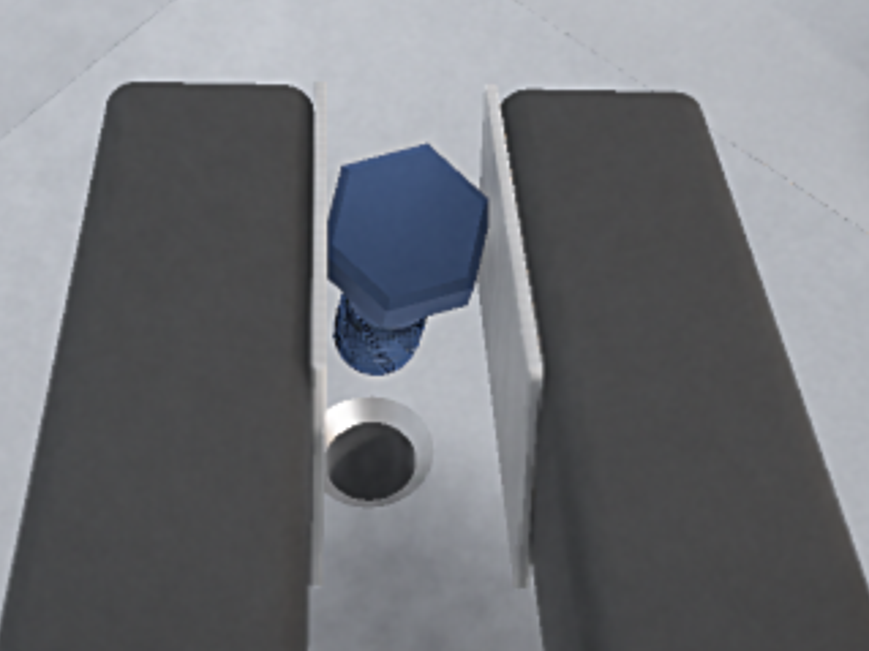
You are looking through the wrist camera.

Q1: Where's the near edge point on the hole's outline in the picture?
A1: [372, 491]

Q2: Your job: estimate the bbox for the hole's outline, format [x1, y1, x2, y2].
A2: [324, 412, 415, 491]

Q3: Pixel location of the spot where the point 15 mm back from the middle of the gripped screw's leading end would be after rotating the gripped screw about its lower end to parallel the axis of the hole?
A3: [366, 205]

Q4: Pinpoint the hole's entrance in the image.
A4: [369, 451]

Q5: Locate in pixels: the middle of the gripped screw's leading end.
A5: [375, 335]

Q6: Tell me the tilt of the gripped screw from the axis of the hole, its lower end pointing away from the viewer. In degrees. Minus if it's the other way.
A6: 19

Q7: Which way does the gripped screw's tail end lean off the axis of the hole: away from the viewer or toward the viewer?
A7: Toward

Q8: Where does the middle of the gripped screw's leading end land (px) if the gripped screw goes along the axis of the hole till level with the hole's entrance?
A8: [380, 410]

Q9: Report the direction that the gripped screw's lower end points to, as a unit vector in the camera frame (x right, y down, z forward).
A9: [-0.07, 0.30, 0.95]

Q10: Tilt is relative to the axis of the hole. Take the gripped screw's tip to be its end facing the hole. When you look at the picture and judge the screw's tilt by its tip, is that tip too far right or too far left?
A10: The tip is too far left.

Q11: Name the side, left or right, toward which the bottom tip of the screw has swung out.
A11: left

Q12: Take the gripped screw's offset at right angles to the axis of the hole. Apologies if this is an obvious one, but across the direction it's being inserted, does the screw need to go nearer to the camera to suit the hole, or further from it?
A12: nearer
